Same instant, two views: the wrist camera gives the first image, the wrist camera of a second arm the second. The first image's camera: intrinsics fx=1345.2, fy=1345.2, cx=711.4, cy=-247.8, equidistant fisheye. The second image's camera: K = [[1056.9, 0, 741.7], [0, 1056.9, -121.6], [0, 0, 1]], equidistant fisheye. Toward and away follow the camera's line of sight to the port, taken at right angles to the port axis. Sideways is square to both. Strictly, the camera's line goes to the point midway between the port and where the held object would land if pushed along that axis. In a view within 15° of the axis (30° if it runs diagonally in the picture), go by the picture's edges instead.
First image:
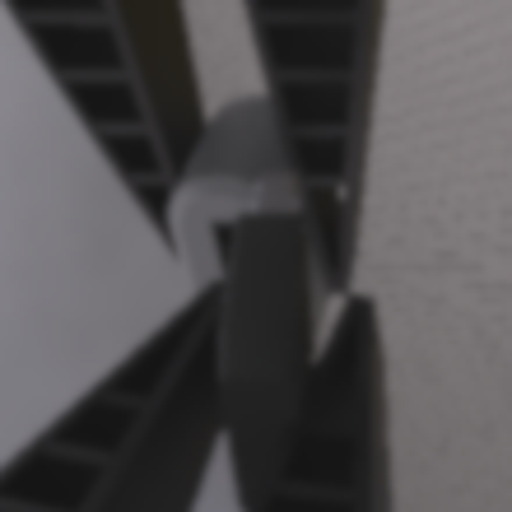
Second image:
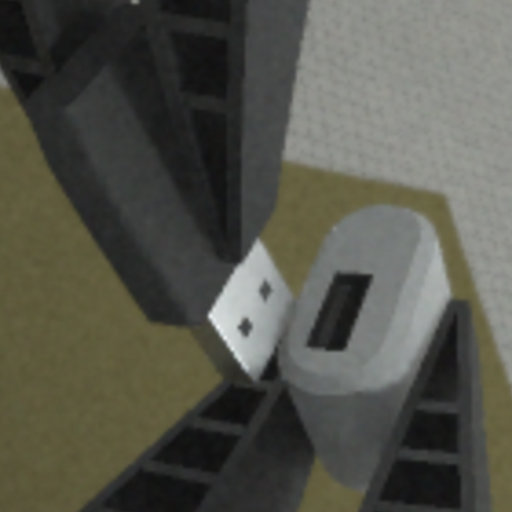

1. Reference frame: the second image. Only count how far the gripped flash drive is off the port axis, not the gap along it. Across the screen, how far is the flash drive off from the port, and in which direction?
9.6 mm to the left

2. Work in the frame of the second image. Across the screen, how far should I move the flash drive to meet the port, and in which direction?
9.6 mm to the right

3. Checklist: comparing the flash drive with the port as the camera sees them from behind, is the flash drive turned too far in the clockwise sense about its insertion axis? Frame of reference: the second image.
Yes

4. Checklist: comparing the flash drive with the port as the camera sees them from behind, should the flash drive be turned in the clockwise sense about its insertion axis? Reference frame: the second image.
No

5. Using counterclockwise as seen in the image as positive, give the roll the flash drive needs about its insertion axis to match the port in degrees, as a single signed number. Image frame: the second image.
5.8

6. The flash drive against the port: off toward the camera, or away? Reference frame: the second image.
toward the camera

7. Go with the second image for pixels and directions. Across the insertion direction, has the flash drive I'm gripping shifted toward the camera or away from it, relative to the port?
It has shifted toward the camera.

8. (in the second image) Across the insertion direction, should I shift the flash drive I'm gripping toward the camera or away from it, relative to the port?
I should shift it away from the camera.

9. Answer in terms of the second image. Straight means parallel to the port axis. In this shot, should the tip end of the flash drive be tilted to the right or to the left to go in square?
It should be tilted to the left.
